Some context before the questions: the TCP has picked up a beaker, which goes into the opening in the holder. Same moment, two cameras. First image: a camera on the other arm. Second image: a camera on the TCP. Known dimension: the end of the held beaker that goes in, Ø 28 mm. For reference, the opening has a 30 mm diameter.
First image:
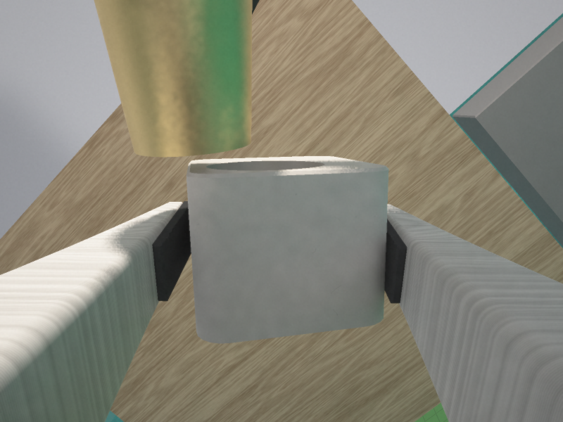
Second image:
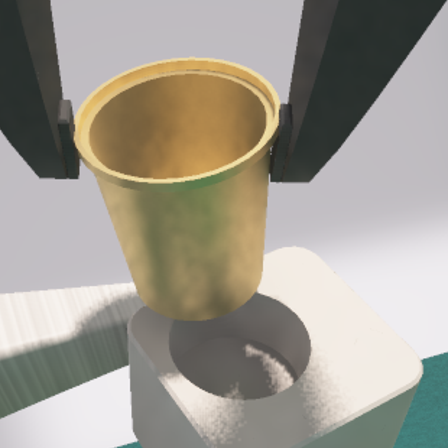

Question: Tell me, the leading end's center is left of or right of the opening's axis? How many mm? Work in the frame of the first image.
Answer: left, 17.6 mm
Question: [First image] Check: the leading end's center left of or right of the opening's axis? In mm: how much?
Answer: left, 17.6 mm
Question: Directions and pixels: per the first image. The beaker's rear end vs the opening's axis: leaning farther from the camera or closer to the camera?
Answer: closer
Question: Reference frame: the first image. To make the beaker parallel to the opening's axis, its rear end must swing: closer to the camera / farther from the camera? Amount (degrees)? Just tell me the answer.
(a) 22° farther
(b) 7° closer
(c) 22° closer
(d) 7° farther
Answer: d
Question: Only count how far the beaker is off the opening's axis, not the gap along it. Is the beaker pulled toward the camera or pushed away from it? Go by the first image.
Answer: pulled
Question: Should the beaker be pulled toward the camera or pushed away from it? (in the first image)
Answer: pushed
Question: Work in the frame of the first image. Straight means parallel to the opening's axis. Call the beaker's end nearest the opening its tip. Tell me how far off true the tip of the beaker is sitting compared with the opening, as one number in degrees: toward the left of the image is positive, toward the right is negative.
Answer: -3°
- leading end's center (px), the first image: [194, 145]
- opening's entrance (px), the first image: [265, 164]
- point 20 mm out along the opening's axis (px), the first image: [263, 83]
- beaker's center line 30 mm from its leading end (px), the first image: [177, 10]
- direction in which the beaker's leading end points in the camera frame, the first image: [0.05, 0.95, 0.32]
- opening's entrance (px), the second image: [239, 341]
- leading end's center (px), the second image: [198, 272]
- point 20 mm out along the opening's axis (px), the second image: [247, 274]
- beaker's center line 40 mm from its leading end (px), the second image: [175, 116]
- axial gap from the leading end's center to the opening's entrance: 5.2 mm
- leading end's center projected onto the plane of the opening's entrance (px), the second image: [197, 288]
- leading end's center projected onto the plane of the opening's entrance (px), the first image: [195, 167]
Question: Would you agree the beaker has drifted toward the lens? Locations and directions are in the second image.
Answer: No
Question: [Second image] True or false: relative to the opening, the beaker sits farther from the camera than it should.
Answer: True
